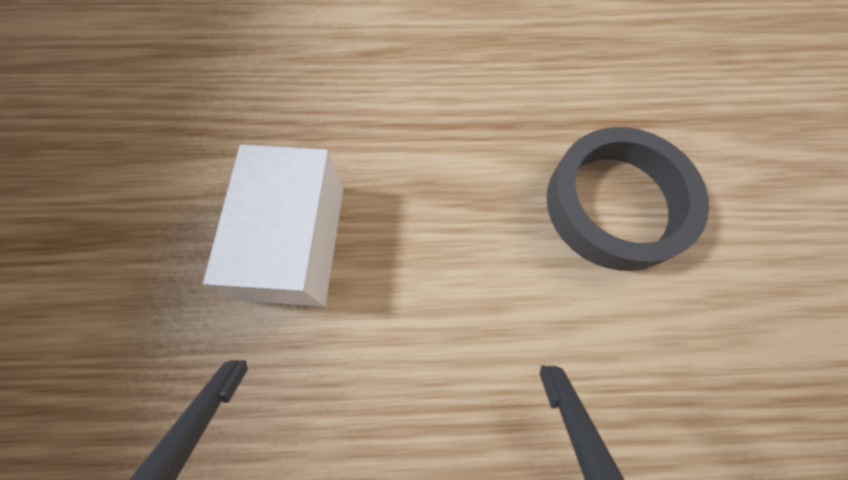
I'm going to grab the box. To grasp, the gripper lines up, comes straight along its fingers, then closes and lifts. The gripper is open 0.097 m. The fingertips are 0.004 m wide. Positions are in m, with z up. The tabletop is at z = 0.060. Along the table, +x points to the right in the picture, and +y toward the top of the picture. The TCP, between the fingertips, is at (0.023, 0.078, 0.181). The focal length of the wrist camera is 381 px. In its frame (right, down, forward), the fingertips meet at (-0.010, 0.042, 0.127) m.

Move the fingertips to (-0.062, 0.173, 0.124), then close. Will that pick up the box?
No

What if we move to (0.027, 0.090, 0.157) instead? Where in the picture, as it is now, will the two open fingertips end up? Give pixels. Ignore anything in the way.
(289, 334) and (530, 338)

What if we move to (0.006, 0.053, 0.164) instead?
(210, 438) and (485, 443)

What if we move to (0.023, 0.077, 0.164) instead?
(267, 367) and (526, 371)

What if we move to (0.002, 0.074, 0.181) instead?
(182, 377) and (477, 382)
